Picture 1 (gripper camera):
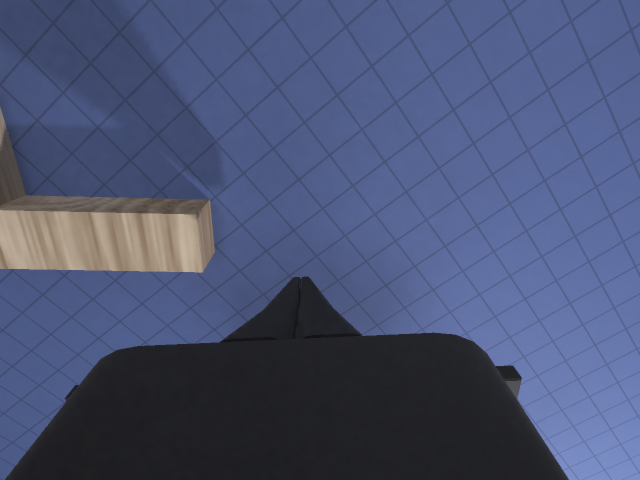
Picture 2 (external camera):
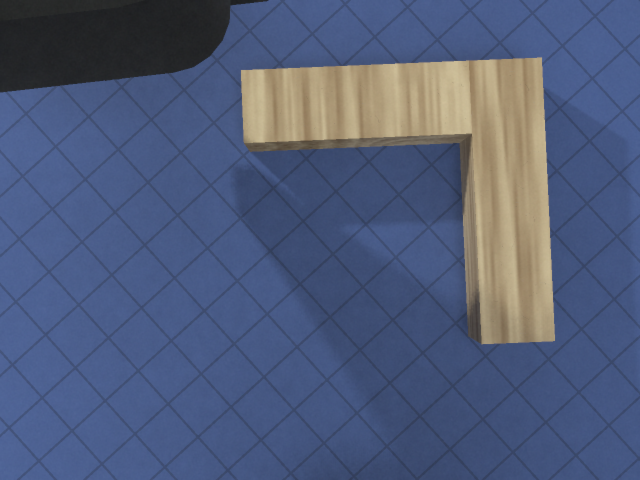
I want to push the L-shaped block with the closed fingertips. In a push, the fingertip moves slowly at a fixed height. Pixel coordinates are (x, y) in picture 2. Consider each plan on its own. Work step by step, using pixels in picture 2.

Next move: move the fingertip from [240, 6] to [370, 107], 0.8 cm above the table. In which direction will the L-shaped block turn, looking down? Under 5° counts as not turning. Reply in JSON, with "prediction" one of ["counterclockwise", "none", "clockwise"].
Center of mass: [437, 160]
Looking along the push, its line passes 0.1 cm left of the center of mass.
The fingertip meets that side 50° from head-on, so it slides along it, and the force ends up right of the center of mass.
That turns it counterclockwise.
Answer: {"prediction": "counterclockwise"}

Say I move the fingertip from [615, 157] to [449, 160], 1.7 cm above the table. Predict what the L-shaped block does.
Center of mass: [437, 160]
Looking along the push, its line passes 0.1 cm left of the center of mass.
That leaves almost no lever to turn it.
Answer: It slides along with almost no turn.

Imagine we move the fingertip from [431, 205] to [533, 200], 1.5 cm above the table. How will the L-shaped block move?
Center of mass: [437, 160]
Looking along the push, its line passes 1.9 cm right of the center of mass.
Pushing on the right turns it counterclockwise.
Answer: It slides, and turns counterclockwise by about 10° (seen from above).

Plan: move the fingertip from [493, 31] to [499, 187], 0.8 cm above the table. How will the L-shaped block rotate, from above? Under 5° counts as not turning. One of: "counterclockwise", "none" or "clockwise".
Center of mass: [437, 160]
Looking along the push, its line passes 2.7 cm left of the center of mass.
Pushing on the left turns it clockwise.
Answer: clockwise

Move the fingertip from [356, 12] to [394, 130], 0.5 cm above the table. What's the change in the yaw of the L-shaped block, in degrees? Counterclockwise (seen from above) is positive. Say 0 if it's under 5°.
Center of mass: [437, 160]
Looking along the push, its line passes 1.2 cm right of the center of mass.
Pushing on the right turns it counterclockwise.
Answer: 9

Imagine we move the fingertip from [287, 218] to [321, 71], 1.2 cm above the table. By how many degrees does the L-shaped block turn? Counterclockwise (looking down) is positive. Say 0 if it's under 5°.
Center of mass: [437, 160]
Looking along the push, its line passes 5.6 cm left of the center of mass.
Pushing on the left turns it clockwise.
Answer: -27
